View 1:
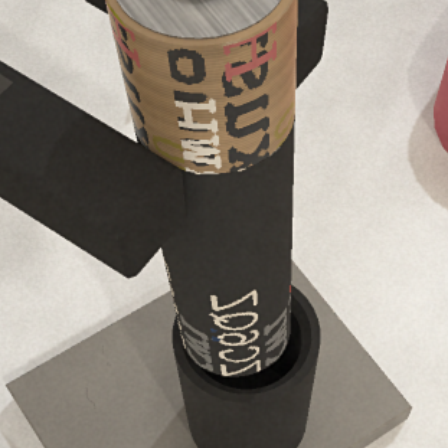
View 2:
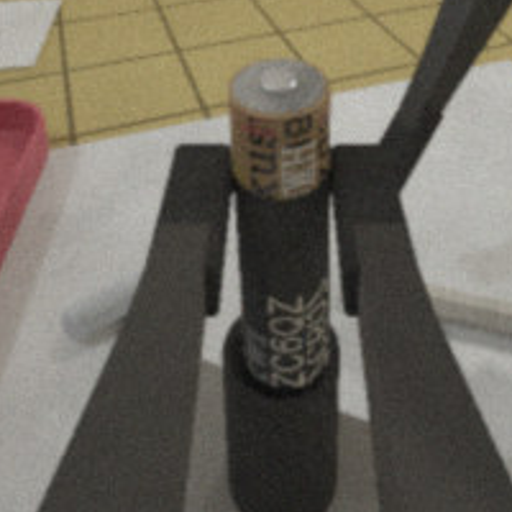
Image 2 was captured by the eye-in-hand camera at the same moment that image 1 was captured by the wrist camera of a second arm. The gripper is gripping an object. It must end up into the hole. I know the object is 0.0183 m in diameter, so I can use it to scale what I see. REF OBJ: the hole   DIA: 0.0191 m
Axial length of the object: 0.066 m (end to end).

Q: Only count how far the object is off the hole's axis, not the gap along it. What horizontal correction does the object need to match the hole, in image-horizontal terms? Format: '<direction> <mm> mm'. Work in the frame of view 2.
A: left 1.3 mm

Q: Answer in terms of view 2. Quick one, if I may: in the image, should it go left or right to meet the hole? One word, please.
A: left

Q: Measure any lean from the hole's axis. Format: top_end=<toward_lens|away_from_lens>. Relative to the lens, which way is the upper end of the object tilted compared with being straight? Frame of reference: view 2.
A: top_end=toward_lens

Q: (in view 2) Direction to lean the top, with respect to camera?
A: Away from the camera.

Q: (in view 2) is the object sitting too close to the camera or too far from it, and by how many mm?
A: too close to the camera, 1.3 mm
